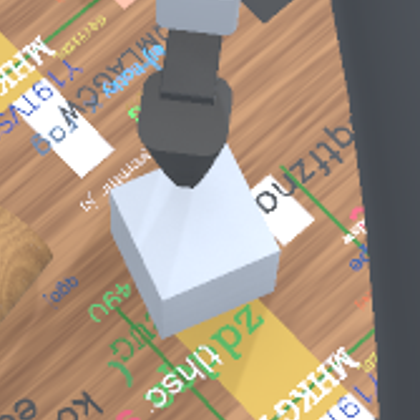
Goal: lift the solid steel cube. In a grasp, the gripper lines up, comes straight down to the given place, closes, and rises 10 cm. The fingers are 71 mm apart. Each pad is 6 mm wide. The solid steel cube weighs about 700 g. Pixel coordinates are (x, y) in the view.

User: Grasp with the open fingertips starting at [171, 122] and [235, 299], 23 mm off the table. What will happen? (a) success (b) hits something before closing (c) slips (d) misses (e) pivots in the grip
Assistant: a
